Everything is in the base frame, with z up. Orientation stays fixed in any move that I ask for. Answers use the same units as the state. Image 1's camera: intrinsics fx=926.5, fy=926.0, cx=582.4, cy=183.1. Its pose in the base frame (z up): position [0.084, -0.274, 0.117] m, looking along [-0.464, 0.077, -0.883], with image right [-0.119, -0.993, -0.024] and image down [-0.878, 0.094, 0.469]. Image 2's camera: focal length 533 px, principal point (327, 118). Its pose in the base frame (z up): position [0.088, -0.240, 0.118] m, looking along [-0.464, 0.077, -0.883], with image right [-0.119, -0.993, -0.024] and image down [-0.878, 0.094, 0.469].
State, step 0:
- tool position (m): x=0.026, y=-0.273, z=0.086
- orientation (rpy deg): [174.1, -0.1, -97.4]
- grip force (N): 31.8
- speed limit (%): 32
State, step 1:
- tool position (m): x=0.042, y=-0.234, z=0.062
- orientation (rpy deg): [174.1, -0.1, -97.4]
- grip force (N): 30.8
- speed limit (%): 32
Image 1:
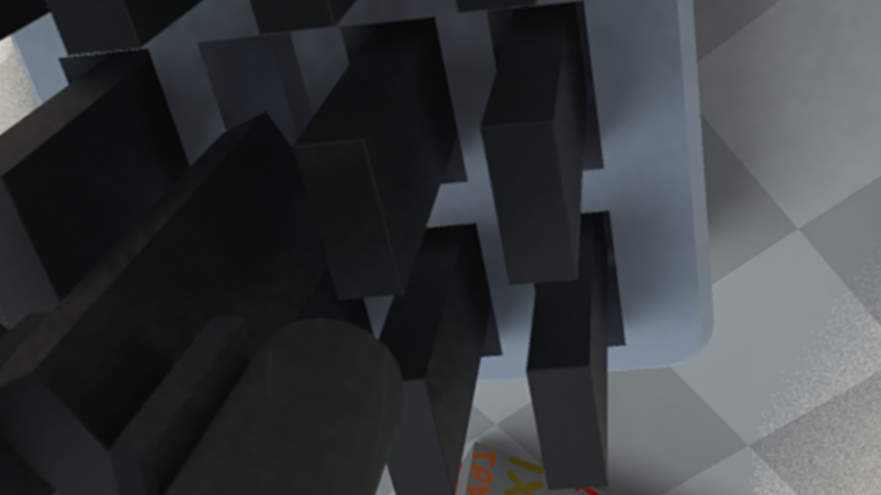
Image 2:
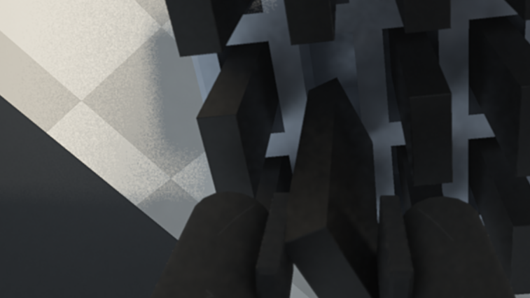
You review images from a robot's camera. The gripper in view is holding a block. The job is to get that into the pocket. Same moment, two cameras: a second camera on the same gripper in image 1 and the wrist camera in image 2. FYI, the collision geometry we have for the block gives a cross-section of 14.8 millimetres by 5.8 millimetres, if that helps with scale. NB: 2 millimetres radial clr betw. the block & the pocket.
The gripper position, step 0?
x=0.026, y=-0.273, z=0.086

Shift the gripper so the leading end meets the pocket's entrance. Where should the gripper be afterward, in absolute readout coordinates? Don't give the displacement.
x=0.048, y=-0.233, z=0.059
